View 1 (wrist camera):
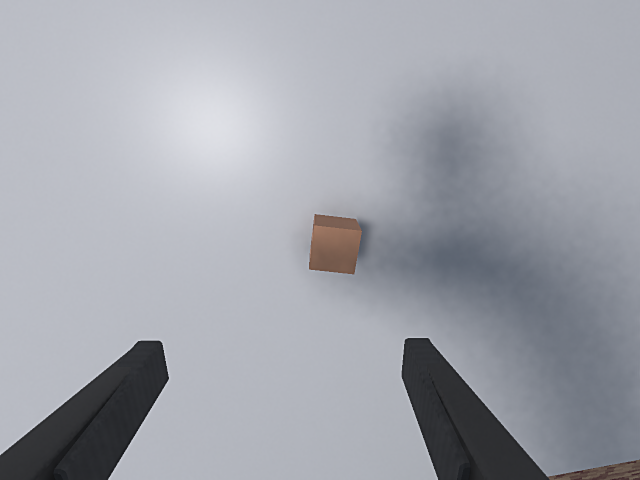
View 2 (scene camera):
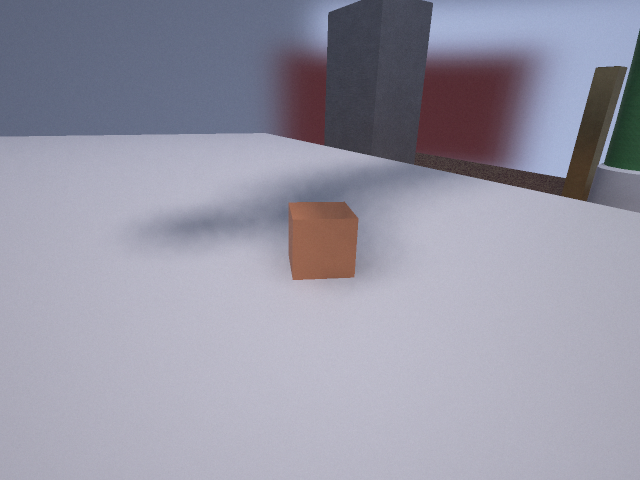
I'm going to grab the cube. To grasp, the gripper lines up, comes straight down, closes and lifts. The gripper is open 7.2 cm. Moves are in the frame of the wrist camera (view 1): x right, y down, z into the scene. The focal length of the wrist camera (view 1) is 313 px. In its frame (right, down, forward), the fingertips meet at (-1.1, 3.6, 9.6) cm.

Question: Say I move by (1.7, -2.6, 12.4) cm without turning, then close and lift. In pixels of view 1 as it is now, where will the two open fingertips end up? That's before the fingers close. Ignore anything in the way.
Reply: (278, 254) and (380, 254)

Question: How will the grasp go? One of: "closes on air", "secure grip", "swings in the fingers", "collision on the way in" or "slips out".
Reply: secure grip

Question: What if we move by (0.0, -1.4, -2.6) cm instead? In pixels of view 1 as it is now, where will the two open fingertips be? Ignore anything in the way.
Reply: (109, 343) and (432, 339)

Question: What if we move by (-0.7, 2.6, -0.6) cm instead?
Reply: (129, 460) and (382, 456)

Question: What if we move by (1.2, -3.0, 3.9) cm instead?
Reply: (238, 254) and (405, 253)

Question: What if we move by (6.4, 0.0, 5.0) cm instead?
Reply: (356, 319) and (511, 317)

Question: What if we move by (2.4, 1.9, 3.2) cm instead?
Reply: (264, 376) and (440, 374)

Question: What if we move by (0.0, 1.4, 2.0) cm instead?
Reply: (193, 376) and (388, 374)

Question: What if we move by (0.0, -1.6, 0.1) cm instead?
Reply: (168, 307) and (401, 305)
